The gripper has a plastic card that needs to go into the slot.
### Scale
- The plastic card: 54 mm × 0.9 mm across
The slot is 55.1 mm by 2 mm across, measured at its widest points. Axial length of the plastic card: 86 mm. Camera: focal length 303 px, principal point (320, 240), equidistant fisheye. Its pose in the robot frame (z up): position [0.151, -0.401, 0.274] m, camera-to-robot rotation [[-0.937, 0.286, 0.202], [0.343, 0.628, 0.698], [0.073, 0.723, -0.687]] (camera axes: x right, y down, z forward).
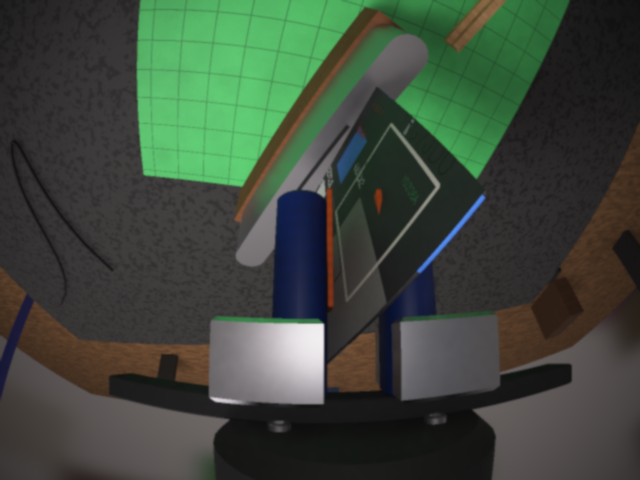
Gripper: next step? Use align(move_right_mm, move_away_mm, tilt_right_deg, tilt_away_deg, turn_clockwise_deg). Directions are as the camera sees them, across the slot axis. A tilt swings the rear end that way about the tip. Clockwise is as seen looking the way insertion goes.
align(-16.3, 15.1, 1, 9, 7)
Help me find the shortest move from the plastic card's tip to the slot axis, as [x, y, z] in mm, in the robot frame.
[18.7, 12.0, 0.0]
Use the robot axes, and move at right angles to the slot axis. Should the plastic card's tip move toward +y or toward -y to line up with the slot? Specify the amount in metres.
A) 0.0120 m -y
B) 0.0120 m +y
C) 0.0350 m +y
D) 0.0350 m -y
B
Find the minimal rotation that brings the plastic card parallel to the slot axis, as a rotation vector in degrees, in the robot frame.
[-9, 0, 0]
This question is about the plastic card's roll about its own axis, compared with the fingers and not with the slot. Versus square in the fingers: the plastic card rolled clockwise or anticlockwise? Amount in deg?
clockwise, 27°
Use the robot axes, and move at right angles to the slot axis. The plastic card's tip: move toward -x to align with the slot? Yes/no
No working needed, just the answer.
no
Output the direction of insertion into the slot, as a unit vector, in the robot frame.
[0.00, 0.00, -1.00]
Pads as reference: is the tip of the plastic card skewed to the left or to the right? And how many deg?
left, 1°
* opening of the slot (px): (312, 171)
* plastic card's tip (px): (344, 141)
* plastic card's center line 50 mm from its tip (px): (362, 203)
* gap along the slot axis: 0.0050 m
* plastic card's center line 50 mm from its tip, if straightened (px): (368, 223)
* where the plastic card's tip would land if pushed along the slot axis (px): (343, 136)
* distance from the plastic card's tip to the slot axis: 0.0222 m
